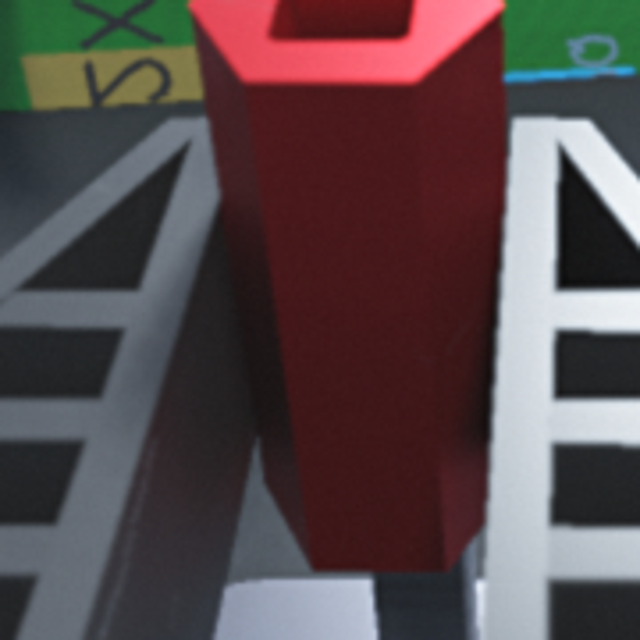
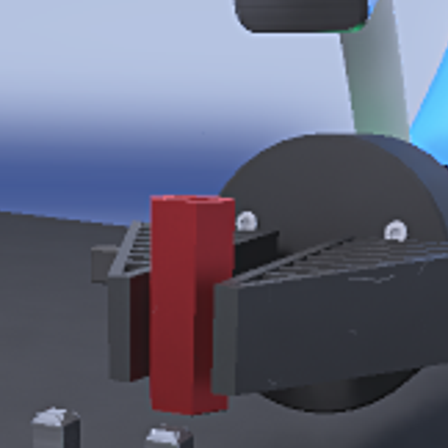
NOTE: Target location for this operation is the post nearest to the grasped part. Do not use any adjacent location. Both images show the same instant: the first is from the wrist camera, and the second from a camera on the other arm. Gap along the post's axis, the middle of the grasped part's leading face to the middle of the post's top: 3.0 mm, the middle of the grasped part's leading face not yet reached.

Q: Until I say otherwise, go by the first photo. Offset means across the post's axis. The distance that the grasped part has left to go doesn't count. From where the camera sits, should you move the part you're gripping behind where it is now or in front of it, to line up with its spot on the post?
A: Behind
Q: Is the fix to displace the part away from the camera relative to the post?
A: Yes
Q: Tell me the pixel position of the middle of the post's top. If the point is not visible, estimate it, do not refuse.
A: (415, 454)
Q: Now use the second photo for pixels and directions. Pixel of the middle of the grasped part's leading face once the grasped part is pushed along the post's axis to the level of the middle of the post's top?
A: (188, 421)
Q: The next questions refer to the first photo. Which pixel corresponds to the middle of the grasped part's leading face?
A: (390, 488)
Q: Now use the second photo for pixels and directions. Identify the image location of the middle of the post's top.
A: (169, 428)
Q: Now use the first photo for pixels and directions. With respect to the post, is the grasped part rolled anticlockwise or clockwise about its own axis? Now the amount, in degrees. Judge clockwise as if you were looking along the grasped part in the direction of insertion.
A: 0°
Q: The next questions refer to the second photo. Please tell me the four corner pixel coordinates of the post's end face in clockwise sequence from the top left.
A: (149, 430), (163, 422), (190, 426), (177, 434)
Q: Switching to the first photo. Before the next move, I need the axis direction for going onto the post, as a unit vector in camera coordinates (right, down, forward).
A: [0.00, 0.82, 0.57]
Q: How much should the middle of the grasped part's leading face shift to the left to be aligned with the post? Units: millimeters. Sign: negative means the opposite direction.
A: -1.7
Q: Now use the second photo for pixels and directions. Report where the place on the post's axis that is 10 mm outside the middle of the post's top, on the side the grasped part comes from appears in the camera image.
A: (170, 370)
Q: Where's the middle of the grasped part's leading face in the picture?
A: (188, 405)
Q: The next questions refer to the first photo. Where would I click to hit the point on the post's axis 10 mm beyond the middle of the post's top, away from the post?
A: (406, 337)
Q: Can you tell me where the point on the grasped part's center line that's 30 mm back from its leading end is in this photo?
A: (351, 66)
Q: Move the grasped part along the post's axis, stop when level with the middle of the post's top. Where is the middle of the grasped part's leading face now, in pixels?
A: (394, 521)
